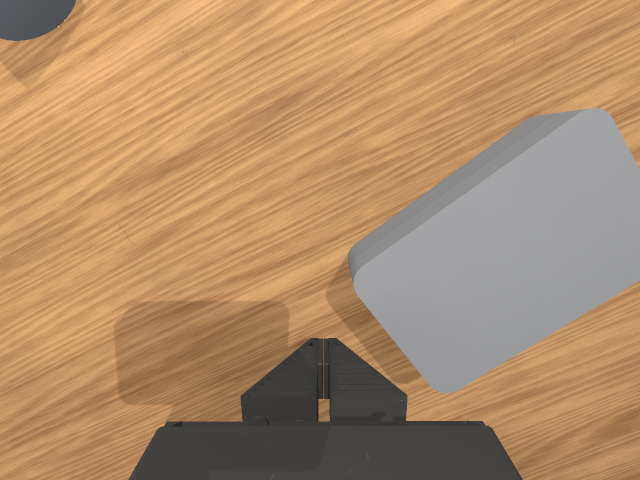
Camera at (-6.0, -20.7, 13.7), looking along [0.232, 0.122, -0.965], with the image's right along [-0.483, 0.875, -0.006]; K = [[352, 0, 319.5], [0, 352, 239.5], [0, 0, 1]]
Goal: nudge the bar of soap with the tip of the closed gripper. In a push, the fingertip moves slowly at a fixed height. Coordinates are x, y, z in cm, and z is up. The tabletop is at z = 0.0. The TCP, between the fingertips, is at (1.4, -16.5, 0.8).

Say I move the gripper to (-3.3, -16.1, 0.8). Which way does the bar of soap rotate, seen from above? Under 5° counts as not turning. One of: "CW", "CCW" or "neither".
CW

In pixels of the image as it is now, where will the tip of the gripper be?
(390, 266)

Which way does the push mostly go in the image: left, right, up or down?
up

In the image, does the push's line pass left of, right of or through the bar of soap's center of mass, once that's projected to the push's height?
Left of it
